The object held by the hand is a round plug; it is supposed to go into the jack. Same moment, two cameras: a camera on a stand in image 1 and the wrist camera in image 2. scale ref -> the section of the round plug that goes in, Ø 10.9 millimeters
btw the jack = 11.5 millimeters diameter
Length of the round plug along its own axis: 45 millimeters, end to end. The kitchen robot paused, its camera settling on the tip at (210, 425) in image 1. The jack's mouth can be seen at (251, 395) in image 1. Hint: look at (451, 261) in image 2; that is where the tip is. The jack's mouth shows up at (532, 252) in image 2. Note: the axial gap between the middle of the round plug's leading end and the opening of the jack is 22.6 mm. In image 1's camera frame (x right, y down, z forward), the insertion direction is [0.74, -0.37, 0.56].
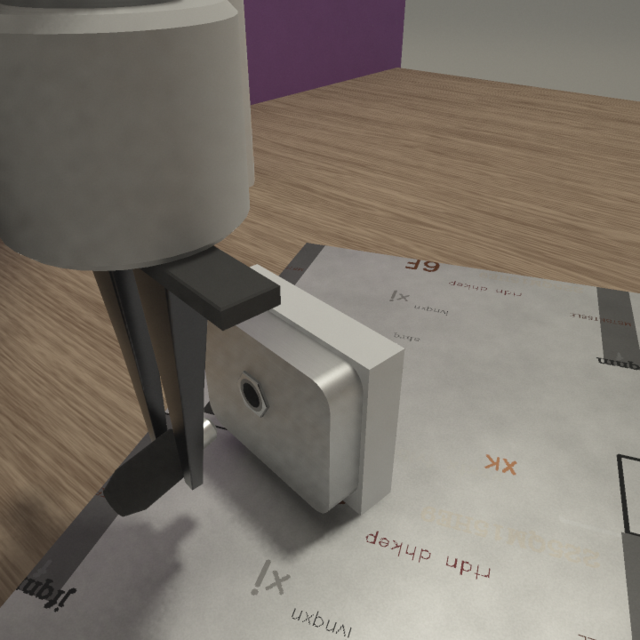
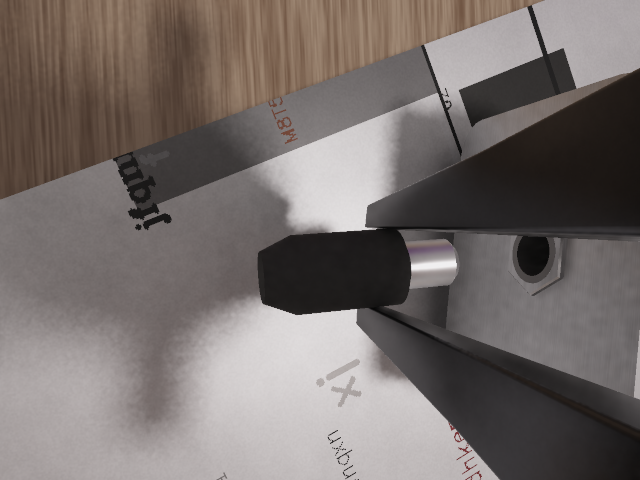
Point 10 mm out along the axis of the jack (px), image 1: (231, 406)
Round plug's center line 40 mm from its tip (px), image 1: (124, 494)
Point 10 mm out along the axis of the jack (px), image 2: (498, 249)
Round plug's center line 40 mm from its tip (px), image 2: (282, 275)
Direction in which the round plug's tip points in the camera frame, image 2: [0.97, -0.07, 0.22]
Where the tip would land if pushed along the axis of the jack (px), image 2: (531, 268)
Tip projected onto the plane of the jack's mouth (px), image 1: (256, 399)
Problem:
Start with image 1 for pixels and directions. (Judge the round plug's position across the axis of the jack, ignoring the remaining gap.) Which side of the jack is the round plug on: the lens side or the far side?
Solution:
the lens side
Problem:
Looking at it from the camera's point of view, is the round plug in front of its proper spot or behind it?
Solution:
front
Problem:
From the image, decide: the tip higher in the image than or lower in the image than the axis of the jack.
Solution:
Lower
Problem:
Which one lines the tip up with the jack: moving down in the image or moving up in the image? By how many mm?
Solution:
Up, 3 mm
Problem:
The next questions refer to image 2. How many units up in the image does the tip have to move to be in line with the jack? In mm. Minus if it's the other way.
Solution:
4
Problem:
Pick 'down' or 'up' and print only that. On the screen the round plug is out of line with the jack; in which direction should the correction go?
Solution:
up
